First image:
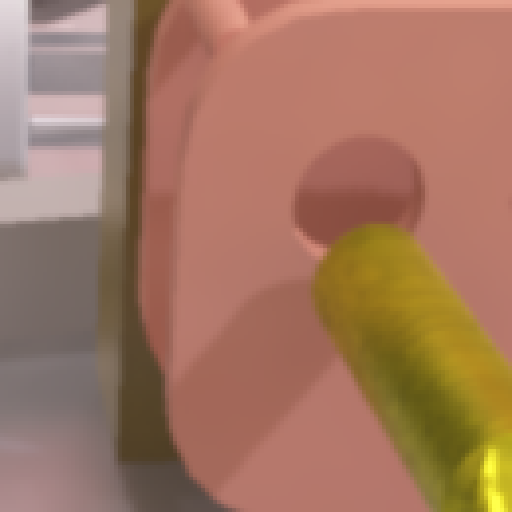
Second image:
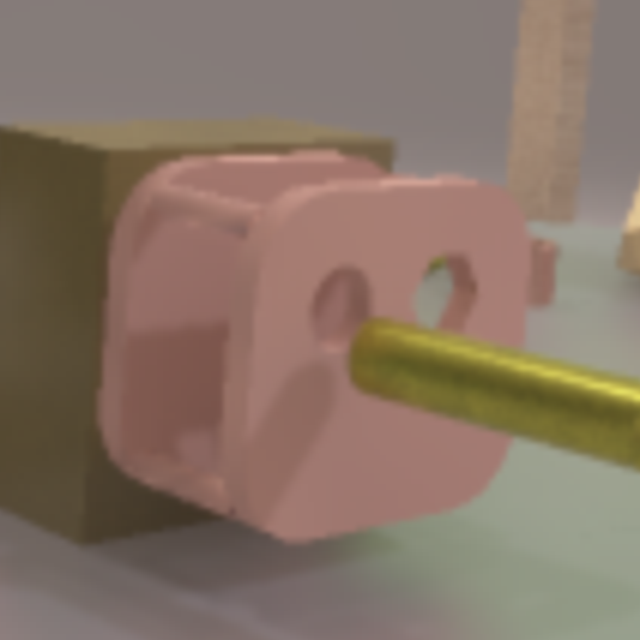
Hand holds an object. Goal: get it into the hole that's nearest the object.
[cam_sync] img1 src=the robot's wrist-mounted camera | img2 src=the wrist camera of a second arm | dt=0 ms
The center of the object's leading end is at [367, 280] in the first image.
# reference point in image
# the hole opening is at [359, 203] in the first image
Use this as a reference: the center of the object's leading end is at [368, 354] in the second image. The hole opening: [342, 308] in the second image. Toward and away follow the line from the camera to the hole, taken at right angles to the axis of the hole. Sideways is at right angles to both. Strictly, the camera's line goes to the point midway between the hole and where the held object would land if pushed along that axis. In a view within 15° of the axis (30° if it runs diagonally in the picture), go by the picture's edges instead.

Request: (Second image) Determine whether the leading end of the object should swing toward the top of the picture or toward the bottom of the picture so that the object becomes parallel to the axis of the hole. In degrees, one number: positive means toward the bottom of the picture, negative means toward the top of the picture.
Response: -1
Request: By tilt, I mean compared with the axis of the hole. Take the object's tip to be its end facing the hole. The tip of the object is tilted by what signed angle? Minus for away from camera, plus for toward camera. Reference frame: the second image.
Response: +2°
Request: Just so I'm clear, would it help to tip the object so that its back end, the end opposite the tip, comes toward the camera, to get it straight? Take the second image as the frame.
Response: Yes
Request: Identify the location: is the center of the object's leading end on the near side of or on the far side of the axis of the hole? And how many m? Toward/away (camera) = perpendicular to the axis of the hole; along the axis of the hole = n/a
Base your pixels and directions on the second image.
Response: 0.0020 m to the far side
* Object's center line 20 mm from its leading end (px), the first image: [419, 358]
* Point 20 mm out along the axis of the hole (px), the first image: [400, 277]
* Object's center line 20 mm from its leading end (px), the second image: [477, 382]
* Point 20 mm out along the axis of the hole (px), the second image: [443, 336]
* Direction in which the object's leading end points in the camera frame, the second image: [-0.65, -0.11, 0.75]
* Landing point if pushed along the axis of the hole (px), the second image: [340, 345]
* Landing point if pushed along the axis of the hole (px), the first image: [356, 259]
